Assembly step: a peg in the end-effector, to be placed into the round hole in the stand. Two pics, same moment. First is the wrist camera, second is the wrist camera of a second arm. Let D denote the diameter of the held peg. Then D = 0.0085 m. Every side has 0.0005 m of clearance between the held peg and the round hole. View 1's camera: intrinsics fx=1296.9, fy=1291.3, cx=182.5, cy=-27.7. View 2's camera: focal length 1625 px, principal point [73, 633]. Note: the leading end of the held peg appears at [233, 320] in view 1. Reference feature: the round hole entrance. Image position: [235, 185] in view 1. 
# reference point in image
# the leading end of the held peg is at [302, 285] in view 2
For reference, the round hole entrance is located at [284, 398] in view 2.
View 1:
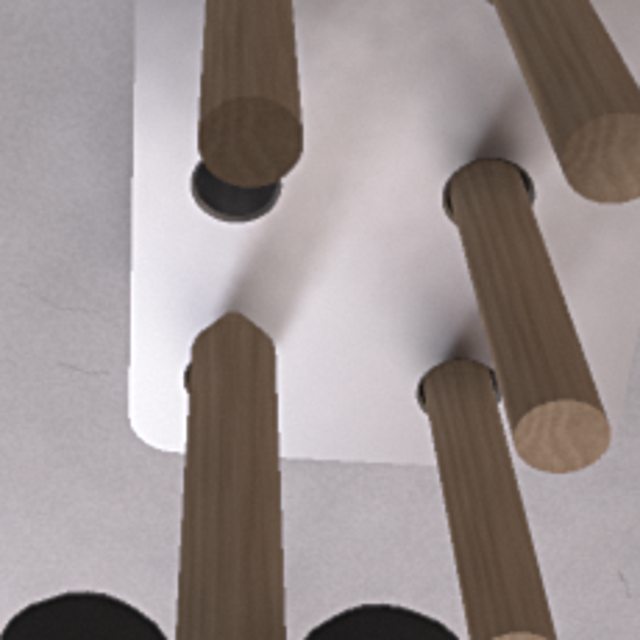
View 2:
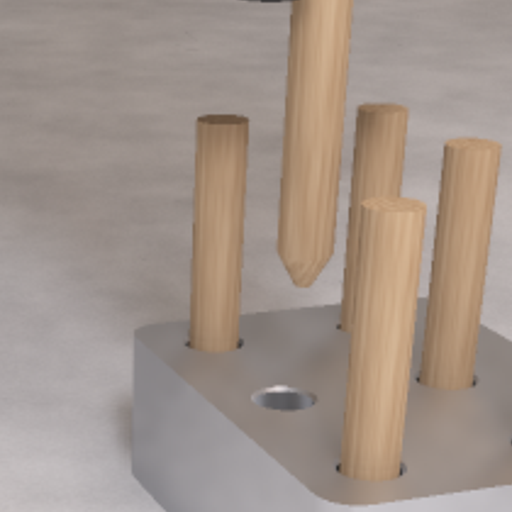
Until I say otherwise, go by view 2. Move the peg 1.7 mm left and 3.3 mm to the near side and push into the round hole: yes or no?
No. That move goes the wrong way. Move the peg 1.7 mm left and 3.3 mm to the far side. Then push it straight in.
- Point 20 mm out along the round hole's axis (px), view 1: [235, 296]
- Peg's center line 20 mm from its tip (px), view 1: [232, 469]
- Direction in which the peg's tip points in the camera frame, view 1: [0.04, -0.41, 0.91]
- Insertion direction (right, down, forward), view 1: [0.04, -0.41, 0.91]
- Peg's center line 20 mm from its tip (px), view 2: [312, 149]
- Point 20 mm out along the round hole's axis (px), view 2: [292, 273]
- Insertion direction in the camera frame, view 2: [0.00, 0.88, 0.48]
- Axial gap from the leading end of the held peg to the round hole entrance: 19.3 mm
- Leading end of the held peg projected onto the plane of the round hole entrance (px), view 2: [294, 406]
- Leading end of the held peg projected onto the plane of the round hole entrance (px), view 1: [234, 212]
